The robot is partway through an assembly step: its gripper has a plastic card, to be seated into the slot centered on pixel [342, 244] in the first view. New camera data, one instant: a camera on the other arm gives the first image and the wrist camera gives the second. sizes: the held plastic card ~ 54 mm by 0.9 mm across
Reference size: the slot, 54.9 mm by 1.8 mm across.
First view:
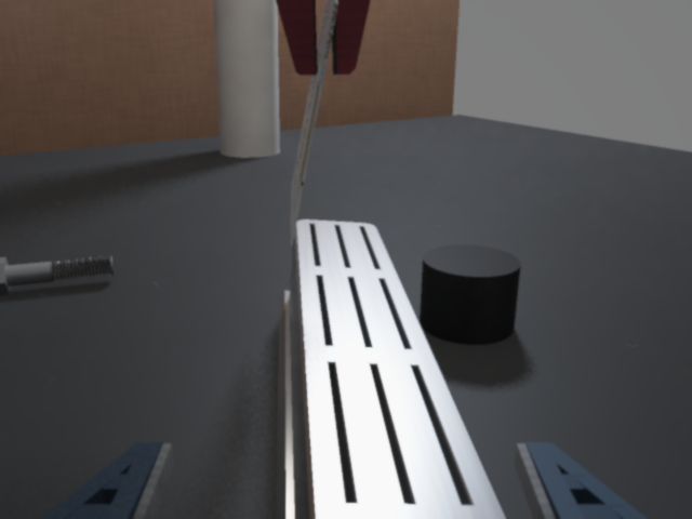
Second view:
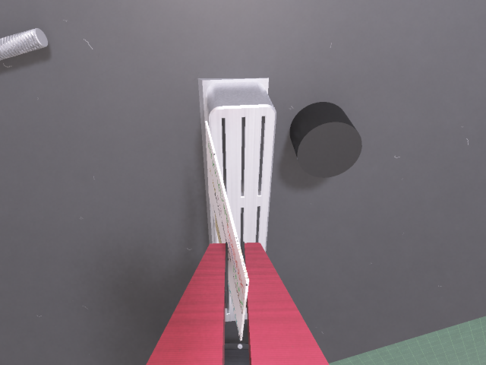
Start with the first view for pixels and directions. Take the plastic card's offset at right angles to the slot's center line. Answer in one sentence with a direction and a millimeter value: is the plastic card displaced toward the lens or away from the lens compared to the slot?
It is displaced 5 mm away from the lens.
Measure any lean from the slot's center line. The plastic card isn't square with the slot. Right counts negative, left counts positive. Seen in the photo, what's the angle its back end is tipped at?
-7°
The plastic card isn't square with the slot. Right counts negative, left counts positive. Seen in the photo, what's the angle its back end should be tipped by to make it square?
7°
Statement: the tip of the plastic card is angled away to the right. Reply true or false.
false
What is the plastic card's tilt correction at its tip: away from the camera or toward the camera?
The tip needs 10° toward the camera.
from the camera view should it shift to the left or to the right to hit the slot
to the right
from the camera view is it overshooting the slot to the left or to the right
to the left
